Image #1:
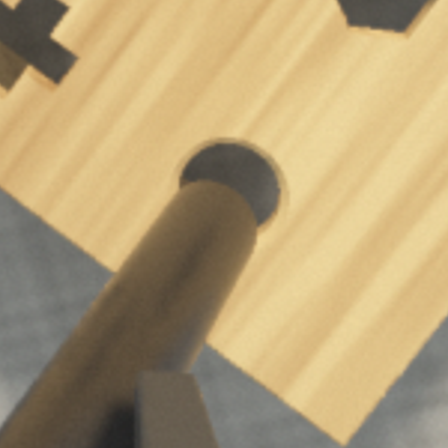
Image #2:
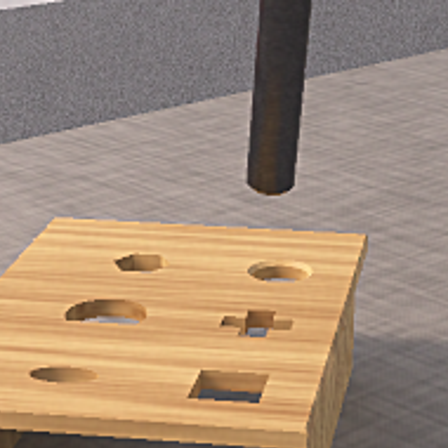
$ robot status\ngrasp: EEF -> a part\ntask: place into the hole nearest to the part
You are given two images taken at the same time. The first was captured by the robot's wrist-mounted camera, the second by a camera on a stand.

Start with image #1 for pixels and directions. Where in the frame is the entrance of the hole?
(228, 196)
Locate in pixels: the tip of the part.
(212, 224)
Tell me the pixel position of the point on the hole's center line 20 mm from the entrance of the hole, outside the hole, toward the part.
(225, 268)
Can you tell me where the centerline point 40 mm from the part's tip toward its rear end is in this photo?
(90, 414)
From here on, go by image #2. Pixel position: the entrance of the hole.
(280, 270)
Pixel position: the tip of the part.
(269, 187)
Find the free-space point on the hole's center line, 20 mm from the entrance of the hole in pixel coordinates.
(280, 165)
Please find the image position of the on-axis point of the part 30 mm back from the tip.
(284, 23)
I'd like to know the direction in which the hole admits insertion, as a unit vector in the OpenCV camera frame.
[-0.01, 0.86, 0.52]
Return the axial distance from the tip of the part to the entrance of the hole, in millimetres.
17 mm
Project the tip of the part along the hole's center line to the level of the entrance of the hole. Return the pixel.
(269, 275)
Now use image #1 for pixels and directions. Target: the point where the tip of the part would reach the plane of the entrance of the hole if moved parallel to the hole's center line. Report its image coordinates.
(216, 168)
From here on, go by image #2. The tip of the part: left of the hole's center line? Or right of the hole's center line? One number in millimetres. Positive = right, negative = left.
-2
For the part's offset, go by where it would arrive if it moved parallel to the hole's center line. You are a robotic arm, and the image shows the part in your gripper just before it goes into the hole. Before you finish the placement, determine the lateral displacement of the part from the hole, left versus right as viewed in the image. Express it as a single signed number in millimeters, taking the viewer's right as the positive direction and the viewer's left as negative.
-2 mm
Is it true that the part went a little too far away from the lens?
No
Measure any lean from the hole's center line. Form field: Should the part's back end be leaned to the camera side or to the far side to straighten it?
The back end should be leaned 10° to the far side.
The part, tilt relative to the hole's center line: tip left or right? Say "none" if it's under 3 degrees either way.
Left
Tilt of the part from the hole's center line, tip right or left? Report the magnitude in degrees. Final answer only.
Left, 5 degrees
